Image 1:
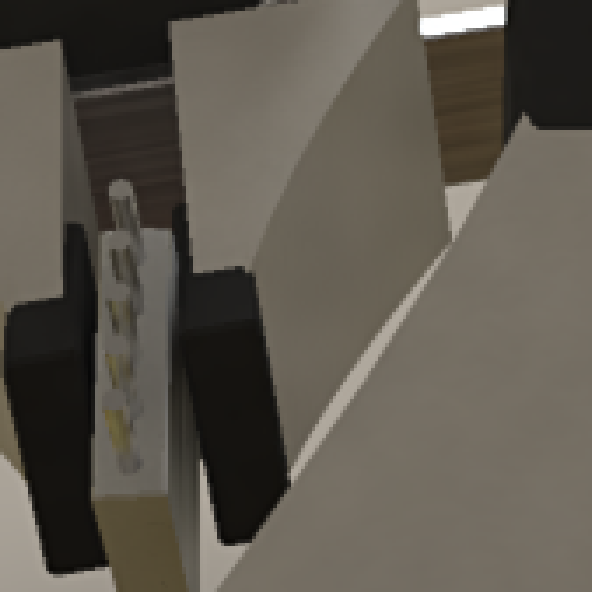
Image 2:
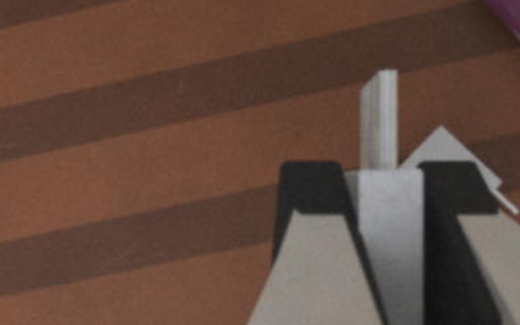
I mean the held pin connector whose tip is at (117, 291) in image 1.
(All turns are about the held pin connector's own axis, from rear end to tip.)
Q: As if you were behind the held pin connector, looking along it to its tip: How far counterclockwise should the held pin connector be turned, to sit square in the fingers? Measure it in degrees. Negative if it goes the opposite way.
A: -7
